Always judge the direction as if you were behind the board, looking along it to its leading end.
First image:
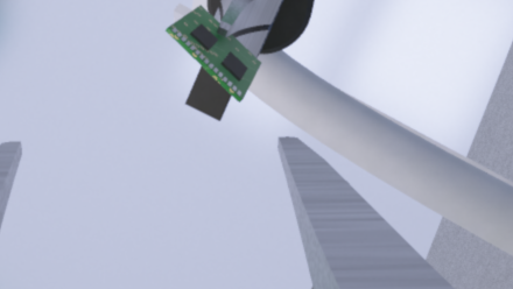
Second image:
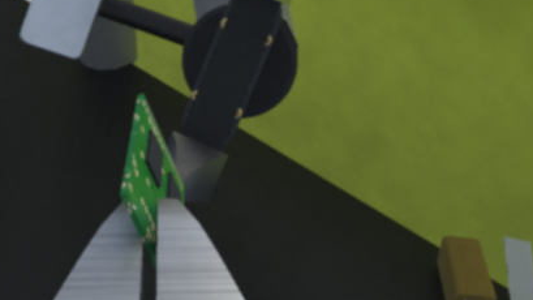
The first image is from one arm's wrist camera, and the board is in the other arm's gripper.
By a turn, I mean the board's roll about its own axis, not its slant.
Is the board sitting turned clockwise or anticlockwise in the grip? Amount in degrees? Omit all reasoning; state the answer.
20° anticlockwise
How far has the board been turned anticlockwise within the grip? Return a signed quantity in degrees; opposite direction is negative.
20
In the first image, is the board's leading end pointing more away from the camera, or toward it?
Toward
